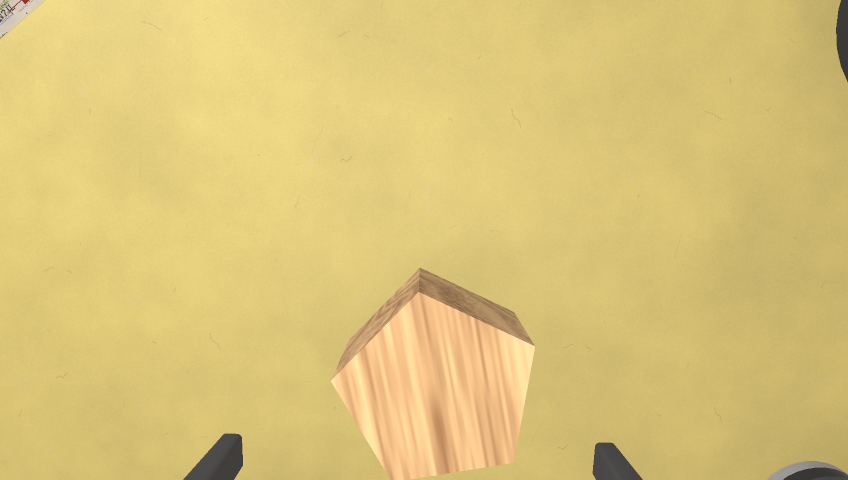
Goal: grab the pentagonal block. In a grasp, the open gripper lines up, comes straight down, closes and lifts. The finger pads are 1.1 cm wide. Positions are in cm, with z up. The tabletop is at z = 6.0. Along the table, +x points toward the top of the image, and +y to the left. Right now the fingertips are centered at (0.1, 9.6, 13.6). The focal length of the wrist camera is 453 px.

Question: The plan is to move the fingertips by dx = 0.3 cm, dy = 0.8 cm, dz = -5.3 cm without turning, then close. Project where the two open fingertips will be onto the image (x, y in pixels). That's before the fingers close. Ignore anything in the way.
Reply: (272, 365) and (527, 371)

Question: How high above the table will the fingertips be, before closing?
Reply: 2.3 cm

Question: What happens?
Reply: It's held firmly, and lifts cleanly.

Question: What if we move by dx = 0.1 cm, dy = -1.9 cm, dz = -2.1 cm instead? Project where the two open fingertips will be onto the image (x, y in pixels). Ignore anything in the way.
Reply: (321, 411) and (626, 418)
